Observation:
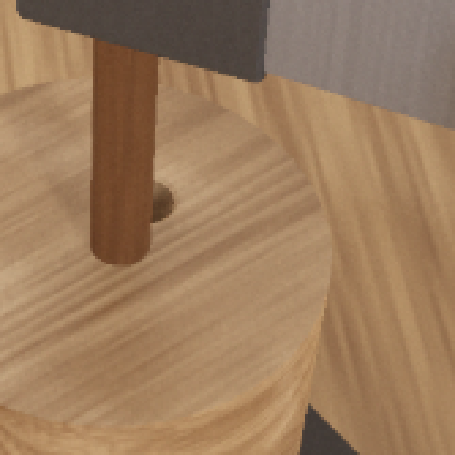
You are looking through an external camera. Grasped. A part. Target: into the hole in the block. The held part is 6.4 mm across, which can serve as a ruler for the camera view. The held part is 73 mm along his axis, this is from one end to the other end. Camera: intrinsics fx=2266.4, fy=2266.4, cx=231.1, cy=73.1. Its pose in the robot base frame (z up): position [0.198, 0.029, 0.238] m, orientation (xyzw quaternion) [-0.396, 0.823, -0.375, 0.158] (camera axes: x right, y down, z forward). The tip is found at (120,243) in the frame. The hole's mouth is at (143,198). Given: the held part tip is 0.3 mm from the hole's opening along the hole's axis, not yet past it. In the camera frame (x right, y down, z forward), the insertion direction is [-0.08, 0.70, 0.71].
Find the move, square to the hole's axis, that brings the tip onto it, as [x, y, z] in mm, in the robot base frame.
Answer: [3.7, -6.0, 0.3]
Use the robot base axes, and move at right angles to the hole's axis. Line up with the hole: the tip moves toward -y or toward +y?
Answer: -y
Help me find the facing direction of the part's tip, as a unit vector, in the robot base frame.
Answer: [0.03, 0.00, -1.00]
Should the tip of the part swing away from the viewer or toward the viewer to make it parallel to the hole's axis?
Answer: Away
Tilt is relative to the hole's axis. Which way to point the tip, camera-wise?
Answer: Away from the camera.
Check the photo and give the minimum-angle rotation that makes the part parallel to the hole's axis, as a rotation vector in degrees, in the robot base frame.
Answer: [0, -2, 0]
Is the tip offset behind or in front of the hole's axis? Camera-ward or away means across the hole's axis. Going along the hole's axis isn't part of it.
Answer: In front
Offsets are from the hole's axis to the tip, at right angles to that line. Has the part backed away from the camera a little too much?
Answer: No
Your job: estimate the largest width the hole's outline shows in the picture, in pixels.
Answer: 62 px
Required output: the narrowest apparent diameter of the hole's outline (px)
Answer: 46 px
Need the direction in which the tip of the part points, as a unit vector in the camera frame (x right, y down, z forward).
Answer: [-0.05, 0.72, 0.69]
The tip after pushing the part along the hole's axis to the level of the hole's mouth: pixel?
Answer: (119,244)
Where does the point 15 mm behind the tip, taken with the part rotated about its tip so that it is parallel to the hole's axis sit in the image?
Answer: (127,145)
